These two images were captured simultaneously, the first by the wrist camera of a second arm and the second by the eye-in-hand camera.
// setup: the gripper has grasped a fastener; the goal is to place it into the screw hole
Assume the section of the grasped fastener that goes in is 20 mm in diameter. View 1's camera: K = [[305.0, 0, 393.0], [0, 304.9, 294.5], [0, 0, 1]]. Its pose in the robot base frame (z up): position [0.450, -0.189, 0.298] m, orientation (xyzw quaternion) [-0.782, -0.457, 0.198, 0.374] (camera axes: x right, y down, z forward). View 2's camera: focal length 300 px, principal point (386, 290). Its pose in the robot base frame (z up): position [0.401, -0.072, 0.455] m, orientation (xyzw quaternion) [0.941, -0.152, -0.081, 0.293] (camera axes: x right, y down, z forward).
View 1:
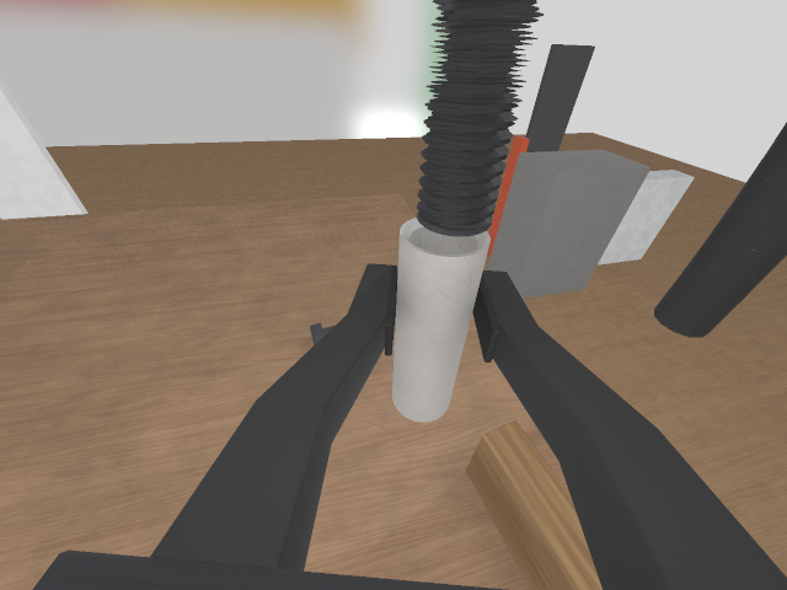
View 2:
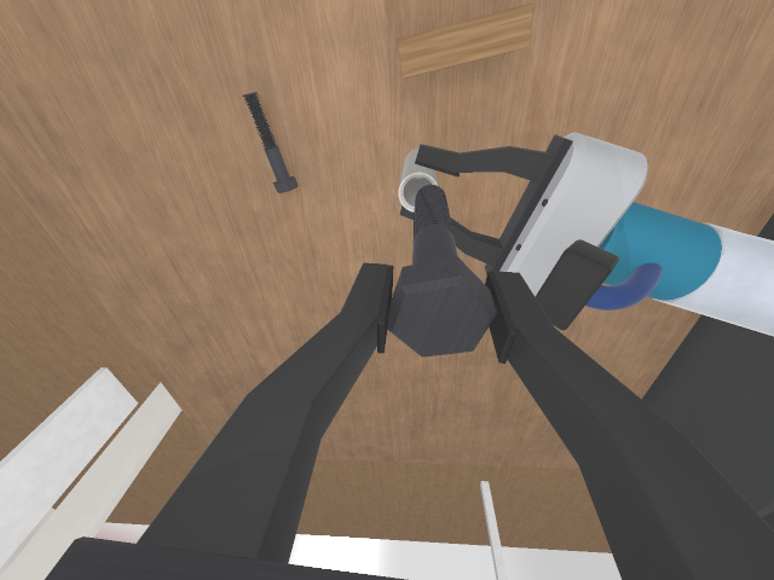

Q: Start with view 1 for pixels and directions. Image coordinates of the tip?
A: (453, 220)

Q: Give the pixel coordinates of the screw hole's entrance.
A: (444, 233)

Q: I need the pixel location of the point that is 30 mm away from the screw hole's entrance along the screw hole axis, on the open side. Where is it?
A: (461, 118)

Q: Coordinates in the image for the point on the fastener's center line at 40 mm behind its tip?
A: (486, 14)

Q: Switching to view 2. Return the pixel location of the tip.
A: (430, 199)

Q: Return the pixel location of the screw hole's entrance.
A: (418, 193)

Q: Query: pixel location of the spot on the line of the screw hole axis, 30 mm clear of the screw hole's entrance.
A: (418, 209)

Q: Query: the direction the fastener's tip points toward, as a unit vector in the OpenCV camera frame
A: [0.09, -0.57, 0.81]

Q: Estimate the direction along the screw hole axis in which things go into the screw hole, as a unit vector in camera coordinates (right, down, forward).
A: [0.09, -0.57, 0.81]

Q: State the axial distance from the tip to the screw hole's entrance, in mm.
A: 7.7 mm

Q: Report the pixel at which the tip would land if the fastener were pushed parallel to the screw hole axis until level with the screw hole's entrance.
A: (430, 195)

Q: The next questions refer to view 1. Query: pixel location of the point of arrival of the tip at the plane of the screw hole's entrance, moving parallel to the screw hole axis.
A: (448, 246)

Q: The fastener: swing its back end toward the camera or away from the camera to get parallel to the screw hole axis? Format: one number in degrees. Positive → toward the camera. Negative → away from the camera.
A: 0

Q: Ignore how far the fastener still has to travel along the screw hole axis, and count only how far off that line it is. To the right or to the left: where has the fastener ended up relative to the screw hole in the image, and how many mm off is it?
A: To the right, 1.8 mm

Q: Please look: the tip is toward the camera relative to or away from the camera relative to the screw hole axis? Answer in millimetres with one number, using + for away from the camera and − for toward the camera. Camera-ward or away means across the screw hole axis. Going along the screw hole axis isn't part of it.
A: -7.7

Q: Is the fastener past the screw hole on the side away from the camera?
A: No

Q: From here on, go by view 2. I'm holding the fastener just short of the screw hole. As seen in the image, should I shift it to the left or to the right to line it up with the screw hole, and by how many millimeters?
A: To the left, 7.7 mm

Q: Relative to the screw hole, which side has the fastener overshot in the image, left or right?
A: Right
